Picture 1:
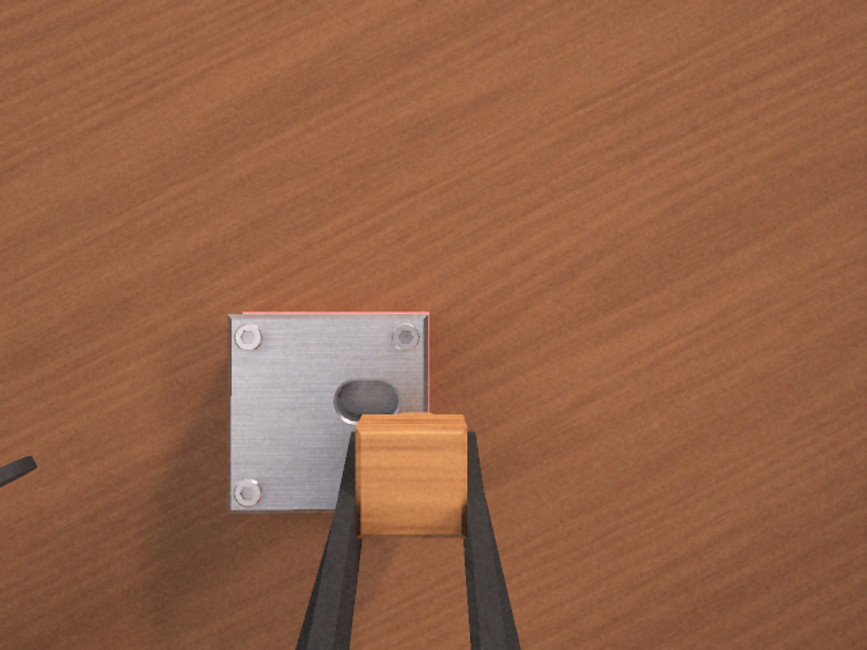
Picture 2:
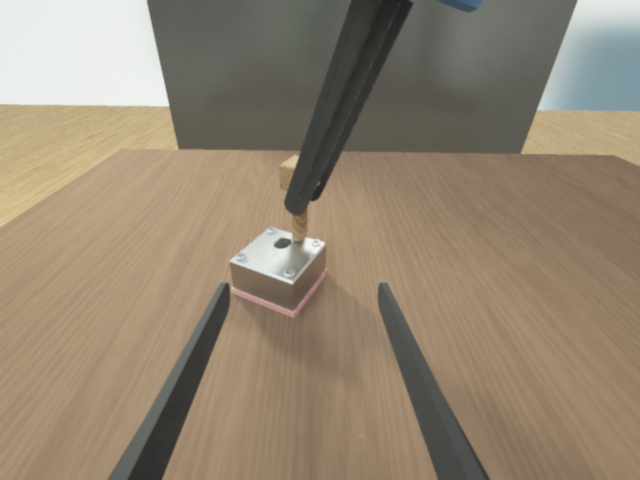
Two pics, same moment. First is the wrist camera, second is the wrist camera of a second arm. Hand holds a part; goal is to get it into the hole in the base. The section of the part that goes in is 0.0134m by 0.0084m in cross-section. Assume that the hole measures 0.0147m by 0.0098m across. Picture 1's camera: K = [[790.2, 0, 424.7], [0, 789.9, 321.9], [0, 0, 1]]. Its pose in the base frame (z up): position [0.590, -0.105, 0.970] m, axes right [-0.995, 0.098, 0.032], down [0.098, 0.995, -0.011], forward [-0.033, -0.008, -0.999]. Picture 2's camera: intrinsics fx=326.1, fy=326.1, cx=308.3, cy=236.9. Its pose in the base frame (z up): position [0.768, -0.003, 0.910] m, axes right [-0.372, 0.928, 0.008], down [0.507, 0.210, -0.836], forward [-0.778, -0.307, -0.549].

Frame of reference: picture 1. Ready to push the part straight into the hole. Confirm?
Not yet. Swing the part's back end 2 degrees toward the top of the picture, pivoting on its leading end. Shift the part 11.4 mm to the left and 6.7 mm toward the top of the picture. Then guide it straight in.
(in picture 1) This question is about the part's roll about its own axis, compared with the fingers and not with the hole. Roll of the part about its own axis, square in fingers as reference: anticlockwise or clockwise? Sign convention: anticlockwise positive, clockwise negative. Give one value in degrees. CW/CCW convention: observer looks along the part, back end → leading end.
0
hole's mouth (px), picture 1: (367, 401)
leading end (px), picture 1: (415, 430)
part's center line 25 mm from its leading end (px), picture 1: (413, 449)
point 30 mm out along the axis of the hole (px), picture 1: (361, 414)
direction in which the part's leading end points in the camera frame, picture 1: [0.00, -0.03, 1.00]
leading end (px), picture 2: (299, 235)
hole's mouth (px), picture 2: (283, 242)
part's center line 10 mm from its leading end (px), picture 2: (299, 224)
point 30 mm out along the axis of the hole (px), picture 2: (281, 204)
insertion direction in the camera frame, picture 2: [-0.01, 0.84, 0.55]
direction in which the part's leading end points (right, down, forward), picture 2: [-0.03, 0.81, 0.59]
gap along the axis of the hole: 1.3 mm
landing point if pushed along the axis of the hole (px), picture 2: (299, 237)
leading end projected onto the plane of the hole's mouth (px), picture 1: (415, 429)
